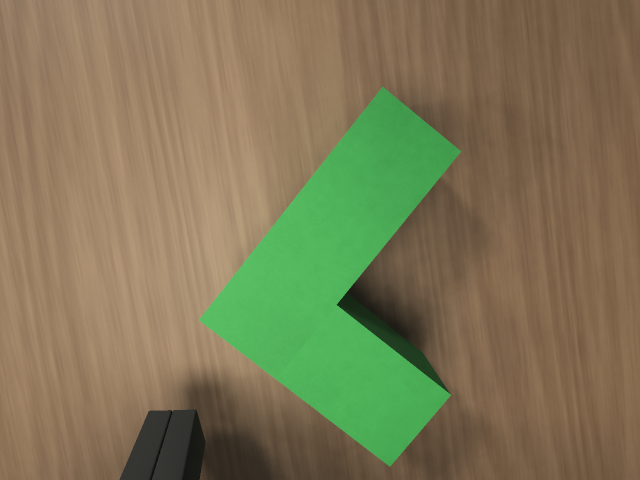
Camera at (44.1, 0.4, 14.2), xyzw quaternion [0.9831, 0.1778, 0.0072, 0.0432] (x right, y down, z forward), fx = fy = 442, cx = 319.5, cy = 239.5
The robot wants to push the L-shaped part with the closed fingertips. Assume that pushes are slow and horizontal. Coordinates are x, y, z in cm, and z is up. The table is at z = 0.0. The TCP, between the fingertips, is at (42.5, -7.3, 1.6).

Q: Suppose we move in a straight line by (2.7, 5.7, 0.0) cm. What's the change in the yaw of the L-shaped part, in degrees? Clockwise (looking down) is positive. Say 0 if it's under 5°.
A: 0

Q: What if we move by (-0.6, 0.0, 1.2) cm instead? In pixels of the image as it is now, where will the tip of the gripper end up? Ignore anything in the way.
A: (143, 444)
